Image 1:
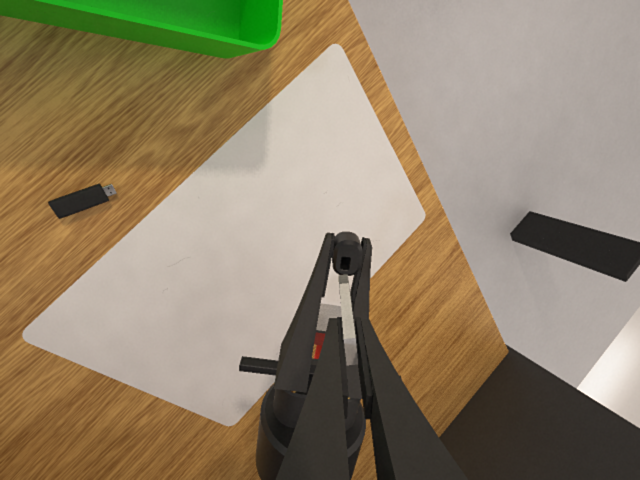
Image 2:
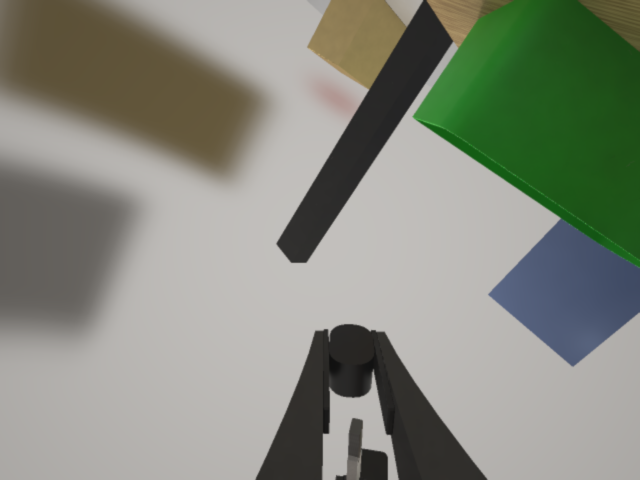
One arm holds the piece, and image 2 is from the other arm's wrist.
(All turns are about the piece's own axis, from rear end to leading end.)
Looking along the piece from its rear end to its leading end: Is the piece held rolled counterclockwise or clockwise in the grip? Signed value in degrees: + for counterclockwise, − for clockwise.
7
